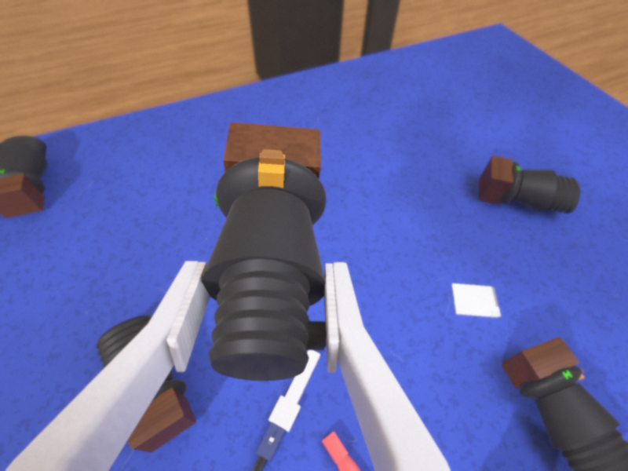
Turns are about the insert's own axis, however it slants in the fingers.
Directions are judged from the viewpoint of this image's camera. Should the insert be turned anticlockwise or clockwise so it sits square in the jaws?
anticlockwise
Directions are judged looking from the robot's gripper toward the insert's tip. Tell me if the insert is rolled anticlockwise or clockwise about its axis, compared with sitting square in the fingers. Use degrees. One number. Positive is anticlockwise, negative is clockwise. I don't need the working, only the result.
-5
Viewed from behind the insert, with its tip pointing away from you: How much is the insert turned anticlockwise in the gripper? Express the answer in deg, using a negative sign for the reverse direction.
-5
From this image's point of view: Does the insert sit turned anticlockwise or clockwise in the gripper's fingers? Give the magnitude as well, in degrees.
5 deg clockwise
